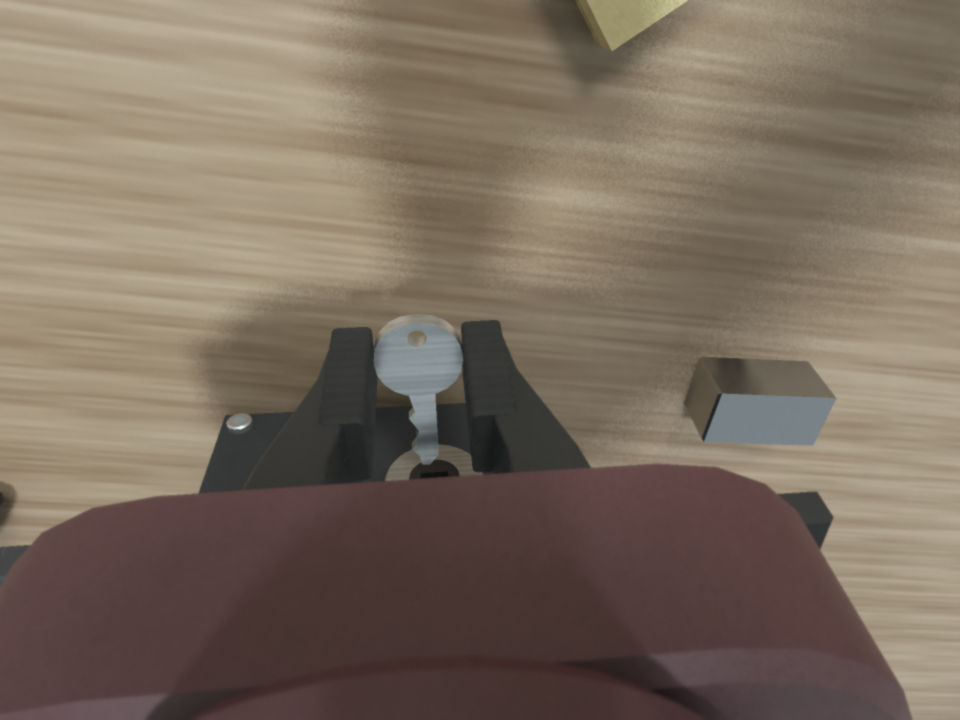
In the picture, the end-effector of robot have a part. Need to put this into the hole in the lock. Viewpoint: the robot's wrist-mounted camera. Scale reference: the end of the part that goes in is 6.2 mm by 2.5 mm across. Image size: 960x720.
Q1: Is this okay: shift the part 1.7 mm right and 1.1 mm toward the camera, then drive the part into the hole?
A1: Yes. It's already straight, so go ahead.

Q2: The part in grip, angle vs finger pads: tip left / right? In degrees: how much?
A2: 0°

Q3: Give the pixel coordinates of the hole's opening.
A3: (434, 476)

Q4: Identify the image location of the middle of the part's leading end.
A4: (426, 460)

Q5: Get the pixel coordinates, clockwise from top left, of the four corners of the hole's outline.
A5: (420, 473), (448, 471), (448, 480), (420, 482)

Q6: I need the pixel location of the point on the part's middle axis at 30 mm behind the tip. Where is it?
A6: (418, 358)

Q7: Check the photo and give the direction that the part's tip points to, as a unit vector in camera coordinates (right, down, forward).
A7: [0.01, 0.81, 0.59]

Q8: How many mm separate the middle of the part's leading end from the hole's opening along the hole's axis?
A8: 4.5 mm

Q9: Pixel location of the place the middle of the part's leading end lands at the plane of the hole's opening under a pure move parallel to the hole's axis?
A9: (427, 474)

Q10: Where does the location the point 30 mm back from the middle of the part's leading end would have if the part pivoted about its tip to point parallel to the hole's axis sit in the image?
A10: (418, 357)
